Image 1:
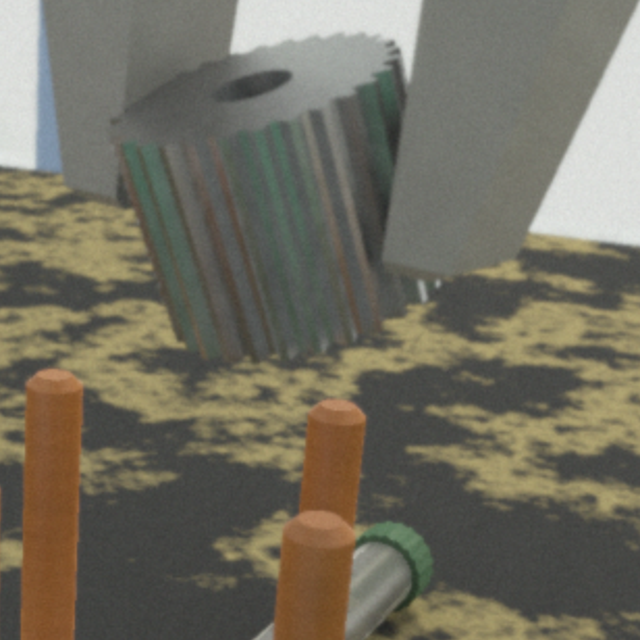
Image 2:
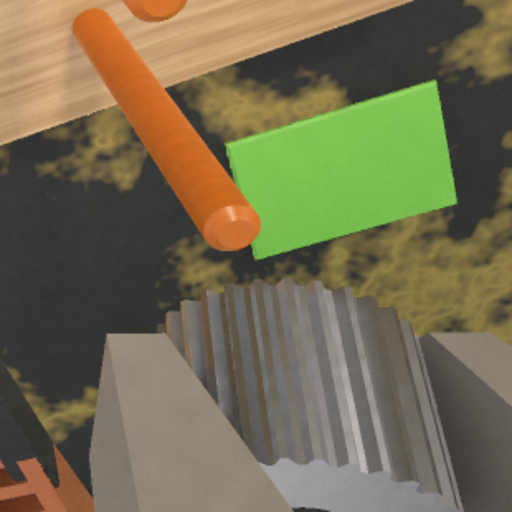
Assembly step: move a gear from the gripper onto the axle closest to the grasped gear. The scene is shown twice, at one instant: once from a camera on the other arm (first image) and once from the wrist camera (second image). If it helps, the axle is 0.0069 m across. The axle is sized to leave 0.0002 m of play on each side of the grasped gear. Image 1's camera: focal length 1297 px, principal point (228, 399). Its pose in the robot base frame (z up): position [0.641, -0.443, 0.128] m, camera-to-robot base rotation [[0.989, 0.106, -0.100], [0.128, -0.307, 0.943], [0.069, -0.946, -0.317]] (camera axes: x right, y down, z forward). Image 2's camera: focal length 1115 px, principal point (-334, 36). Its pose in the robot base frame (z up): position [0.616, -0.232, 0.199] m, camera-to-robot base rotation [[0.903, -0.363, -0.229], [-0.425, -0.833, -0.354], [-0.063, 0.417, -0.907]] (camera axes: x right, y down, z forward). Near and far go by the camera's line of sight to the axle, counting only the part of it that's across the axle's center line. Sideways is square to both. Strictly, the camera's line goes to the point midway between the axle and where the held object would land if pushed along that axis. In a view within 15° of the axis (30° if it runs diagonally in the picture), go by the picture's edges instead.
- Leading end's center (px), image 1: (306, 291)
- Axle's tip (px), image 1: (320, 519)
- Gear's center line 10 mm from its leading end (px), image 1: (279, 188)
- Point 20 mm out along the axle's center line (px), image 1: (341, 312)
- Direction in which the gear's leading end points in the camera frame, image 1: [0.27, 0.84, 0.47]
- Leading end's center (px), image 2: (281, 348)
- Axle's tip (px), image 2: (236, 234)
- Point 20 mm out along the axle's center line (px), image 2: (311, 342)
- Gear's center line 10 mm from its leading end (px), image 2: (295, 435)
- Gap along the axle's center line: 21.2 mm
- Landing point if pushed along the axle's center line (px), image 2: (206, 234)
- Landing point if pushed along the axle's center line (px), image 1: (286, 509)

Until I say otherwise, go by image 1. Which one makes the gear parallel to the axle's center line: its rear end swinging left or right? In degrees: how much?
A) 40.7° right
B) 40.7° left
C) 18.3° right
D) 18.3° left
C

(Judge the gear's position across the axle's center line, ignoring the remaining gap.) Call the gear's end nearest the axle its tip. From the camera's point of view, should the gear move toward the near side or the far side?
Toward the near side.

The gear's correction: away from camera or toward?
Toward the camera.

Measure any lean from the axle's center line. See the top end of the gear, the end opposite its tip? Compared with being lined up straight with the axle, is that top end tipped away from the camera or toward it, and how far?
Toward the camera, 12.4 degrees.

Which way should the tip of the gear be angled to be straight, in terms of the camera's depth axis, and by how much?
Toward the camera, 12.4°

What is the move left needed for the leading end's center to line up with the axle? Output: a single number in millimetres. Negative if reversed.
-3.2
